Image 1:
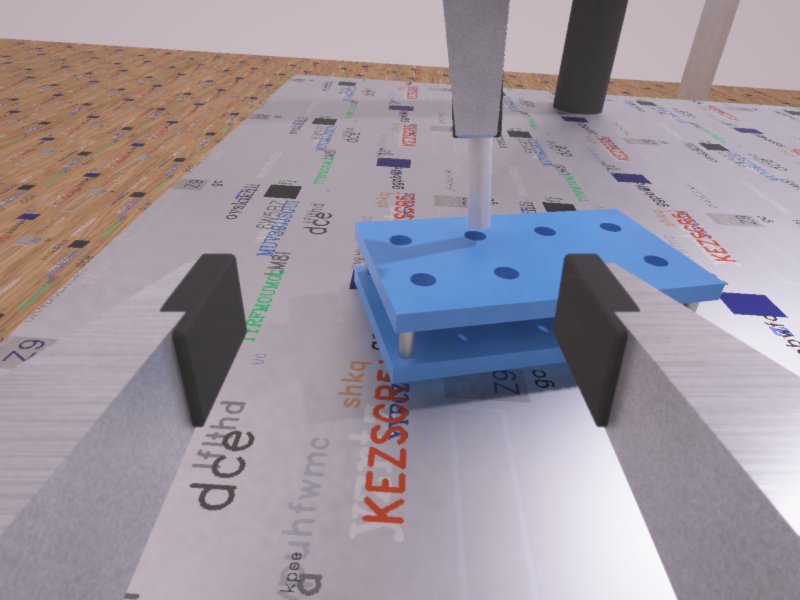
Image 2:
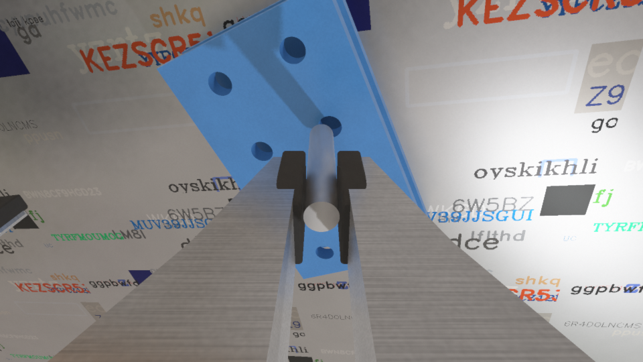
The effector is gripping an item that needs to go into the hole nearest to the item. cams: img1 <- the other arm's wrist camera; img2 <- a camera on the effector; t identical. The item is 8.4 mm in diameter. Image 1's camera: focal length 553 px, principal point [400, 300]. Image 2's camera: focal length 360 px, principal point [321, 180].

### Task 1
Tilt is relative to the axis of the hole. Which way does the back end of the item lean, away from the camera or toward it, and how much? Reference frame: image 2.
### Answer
Toward the camera, 8.9 degrees.
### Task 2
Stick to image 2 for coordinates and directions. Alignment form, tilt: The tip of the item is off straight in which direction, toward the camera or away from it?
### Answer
The tip is off straight by 8.9° away from the camera.
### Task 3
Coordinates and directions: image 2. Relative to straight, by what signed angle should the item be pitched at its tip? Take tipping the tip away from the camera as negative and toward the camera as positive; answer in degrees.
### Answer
+8.9°
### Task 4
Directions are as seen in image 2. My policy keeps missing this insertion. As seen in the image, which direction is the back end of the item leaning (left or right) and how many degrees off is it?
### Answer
Right, 5.9 degrees
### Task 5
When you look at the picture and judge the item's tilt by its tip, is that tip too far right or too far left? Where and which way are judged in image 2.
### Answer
The tip is too far left.
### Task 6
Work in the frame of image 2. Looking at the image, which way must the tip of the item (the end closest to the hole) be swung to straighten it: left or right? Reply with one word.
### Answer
right
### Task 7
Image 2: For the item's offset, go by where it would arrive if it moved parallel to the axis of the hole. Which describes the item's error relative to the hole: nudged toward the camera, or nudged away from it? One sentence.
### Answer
It's nudged away from the camera.
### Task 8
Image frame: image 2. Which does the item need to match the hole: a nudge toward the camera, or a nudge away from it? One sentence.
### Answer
It needs a nudge toward the camera.
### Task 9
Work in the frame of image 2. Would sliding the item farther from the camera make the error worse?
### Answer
Yes
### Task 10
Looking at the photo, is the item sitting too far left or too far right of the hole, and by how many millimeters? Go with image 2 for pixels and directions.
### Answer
Too far left, 2.1 mm
